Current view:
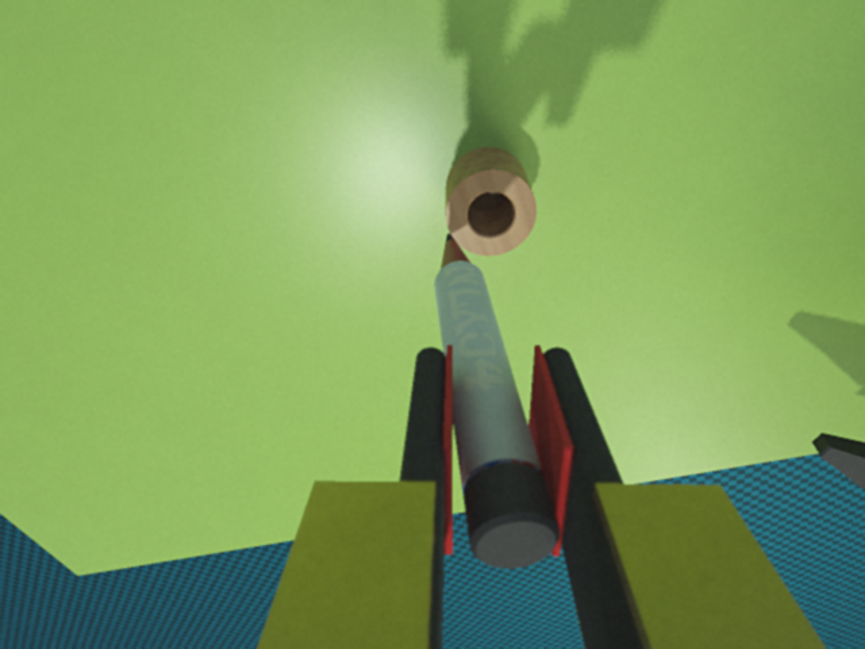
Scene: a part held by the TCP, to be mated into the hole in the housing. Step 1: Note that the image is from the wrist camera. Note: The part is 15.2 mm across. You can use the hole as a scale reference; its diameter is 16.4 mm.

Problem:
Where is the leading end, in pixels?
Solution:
(448, 234)
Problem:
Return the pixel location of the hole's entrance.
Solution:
(491, 215)
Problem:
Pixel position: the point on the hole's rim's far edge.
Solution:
(492, 236)
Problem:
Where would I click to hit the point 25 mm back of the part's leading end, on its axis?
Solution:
(456, 268)
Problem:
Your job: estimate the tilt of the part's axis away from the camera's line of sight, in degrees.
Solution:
25°
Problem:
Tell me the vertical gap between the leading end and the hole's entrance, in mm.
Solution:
1.1 mm
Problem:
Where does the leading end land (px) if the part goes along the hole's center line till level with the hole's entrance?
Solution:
(448, 233)
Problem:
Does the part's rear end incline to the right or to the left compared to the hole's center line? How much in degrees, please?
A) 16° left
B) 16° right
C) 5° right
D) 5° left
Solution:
C
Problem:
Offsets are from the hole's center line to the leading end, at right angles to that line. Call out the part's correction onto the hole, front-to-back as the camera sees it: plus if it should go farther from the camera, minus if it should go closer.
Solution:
-5.1 mm
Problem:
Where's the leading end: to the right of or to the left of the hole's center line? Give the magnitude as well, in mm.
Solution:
left, 15.2 mm
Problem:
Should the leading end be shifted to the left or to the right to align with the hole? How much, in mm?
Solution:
right, 15.2 mm
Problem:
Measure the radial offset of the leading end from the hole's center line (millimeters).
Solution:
16.1 mm
